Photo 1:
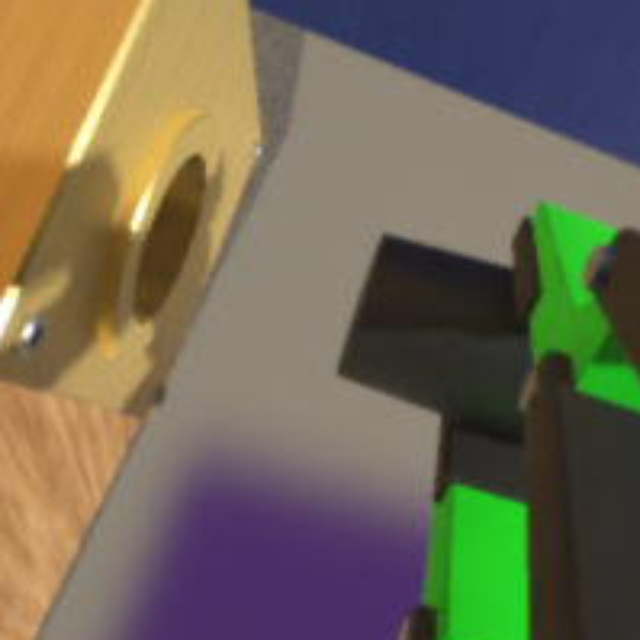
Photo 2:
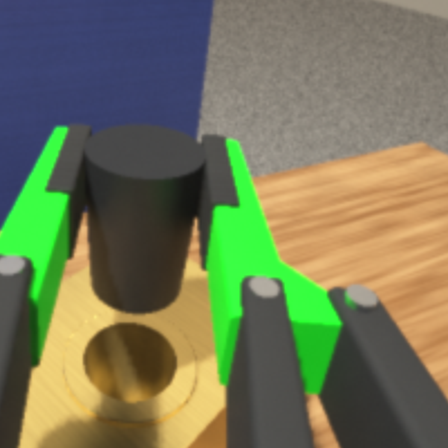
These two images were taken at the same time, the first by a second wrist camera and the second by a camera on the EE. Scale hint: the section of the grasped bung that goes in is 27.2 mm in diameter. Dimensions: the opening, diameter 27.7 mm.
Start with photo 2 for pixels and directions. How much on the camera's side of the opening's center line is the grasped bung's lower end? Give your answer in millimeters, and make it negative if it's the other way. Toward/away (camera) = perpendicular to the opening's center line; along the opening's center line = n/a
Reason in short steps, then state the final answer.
Photo 2: leading end at x=135, y=281, opening at x=130, y=358
Photo 1: leading end at x=359, y=304, opening at x=172, y=239
Let g be the gap along the axis, d the offset away from photo 2's camera, and s the offset to the right in photo 2
s ≈ 0.0 mm
In photo 2 it looks 19.1 mm out along the axis: 0.65 g + 0.76 d = 19.1
In photo 1 it looks 29.0 mm out along the axis: 0.97 g + 0.2 d + 0.1 s = 29.0
Solving: g = 30.0 mm, d = -0.5 mm
Final answer: 0.5
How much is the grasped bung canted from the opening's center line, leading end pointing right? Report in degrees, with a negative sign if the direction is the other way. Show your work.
Leading end at x=135, y=281
30 mm back along its center line: x=142, y=184
If it were straight, that would be at x=142, y=186
The difference has a component of 0.2 px left
At about 4.09 px/mm, that's 0.2 / 4.09 = 0.0 mm
Its tail end leans asin(0.0 / 30) = 0° that way
Final answer: 0
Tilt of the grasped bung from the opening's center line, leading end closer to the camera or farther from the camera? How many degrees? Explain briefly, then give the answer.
Leading end at x=135, y=281
30 mm back along its center line: x=142, y=184
If it were straight, that would be at x=142, y=186
The difference has a component of 2.0 px farther from the camera
At about 2.18 px/mm, that's 2.0 / 2.18 = 0.9 mm
Its tail end leans asin(0.9 / 30) = 2° that way, so its leading end points closer to the camera
Final answer: closer, 2°
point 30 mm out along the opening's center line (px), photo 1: x=361, y=304
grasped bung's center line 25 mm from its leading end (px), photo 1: x=502, y=350
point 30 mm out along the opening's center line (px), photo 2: x=135, y=279
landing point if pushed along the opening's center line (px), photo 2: x=130, y=359
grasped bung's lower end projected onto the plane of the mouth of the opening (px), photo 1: x=171, y=240
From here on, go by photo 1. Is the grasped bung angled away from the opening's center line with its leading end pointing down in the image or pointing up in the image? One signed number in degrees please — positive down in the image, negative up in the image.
1
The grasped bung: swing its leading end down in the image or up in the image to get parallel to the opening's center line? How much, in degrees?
up, 1°
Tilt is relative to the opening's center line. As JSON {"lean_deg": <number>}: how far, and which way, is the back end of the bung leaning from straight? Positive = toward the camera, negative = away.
{"lean_deg": -2}
